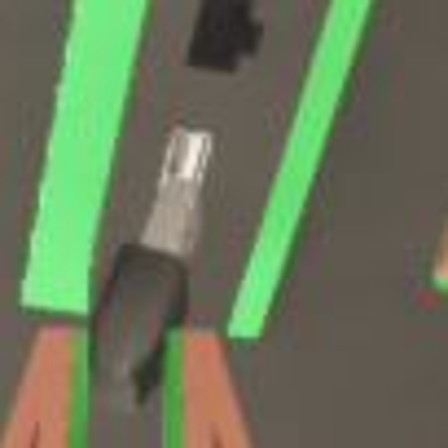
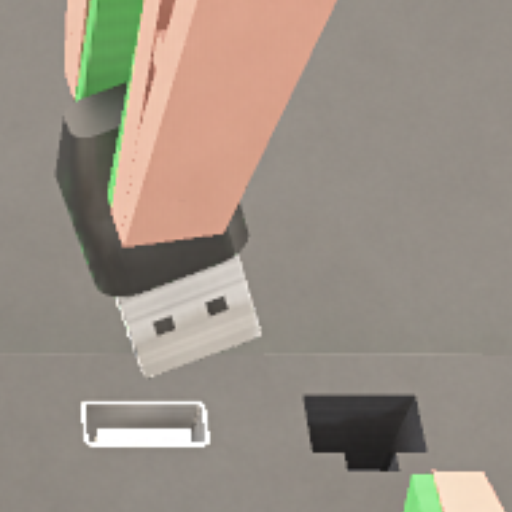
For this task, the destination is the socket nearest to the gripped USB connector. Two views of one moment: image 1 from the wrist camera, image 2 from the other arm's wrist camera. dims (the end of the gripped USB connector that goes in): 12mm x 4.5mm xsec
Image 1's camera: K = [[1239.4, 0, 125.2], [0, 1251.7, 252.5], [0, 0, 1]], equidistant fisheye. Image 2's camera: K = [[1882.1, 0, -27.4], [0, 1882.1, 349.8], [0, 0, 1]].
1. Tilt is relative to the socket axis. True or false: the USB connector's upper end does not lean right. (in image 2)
true
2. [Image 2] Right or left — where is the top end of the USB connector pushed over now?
It is pushed over to the left.
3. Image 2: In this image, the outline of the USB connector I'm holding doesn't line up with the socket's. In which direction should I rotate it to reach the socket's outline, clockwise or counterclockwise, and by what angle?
Clockwise, 10°.
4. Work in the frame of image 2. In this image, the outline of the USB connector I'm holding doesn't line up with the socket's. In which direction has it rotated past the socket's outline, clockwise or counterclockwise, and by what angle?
Counterclockwise, 10°.
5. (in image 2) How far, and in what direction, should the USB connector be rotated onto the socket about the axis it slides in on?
10 degrees clockwise
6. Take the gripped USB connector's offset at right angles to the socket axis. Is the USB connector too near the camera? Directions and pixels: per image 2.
No
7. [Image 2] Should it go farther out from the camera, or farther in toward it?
Farther in toward the camera, 2 mm.
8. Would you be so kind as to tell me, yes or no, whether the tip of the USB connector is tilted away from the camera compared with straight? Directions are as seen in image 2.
No
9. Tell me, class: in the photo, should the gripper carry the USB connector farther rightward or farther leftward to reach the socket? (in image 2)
It should carry it farther leftward.
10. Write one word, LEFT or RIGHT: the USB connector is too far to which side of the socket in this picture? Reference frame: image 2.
RIGHT
